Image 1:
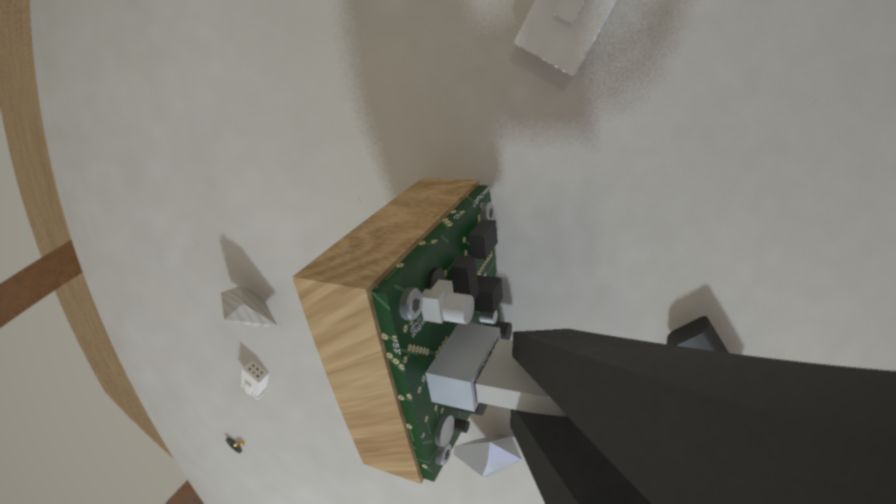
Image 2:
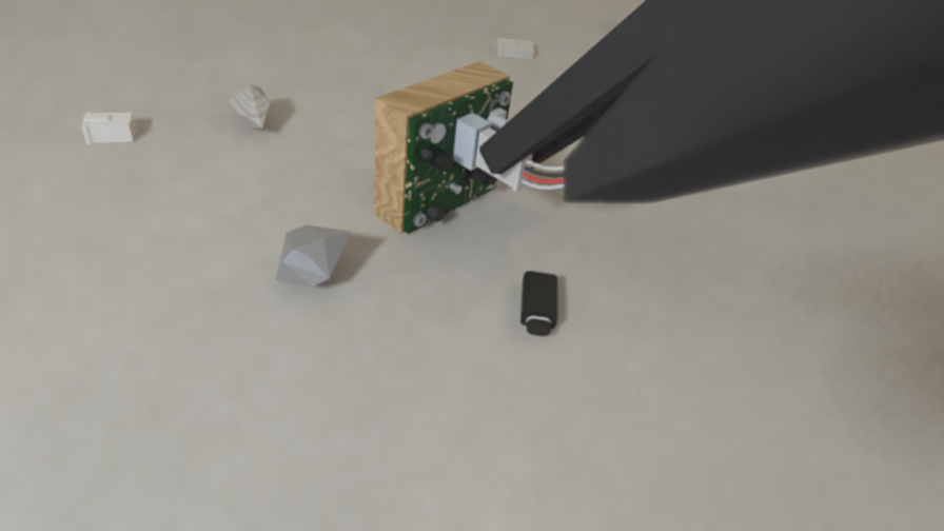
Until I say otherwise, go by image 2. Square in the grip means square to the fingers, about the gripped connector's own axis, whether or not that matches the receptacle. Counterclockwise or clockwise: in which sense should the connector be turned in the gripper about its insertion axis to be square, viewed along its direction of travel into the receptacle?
Clockwise
